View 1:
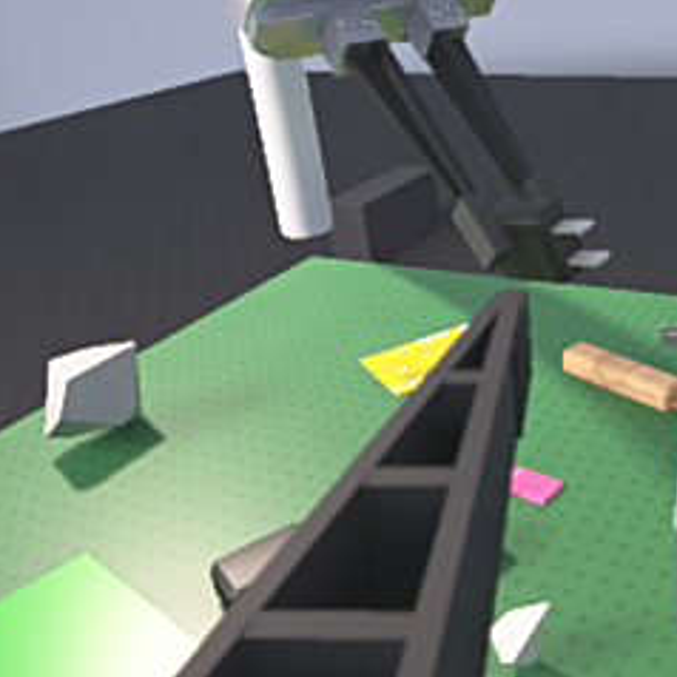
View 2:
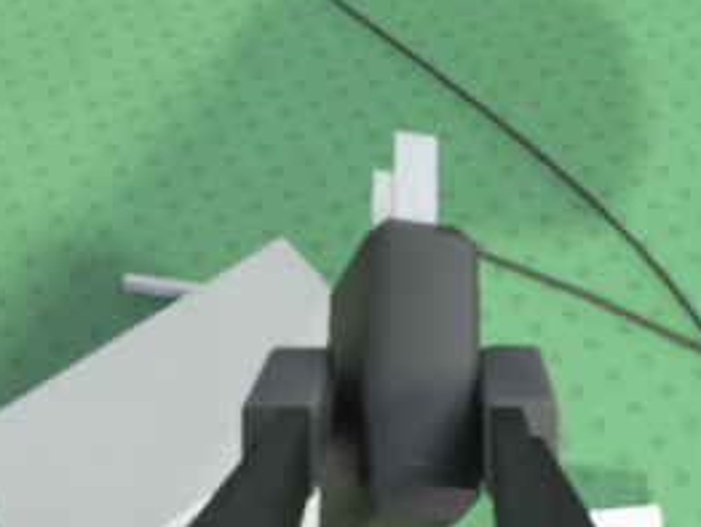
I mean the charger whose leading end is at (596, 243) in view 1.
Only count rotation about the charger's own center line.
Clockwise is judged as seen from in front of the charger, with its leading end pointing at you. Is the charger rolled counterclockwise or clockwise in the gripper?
counterclockwise
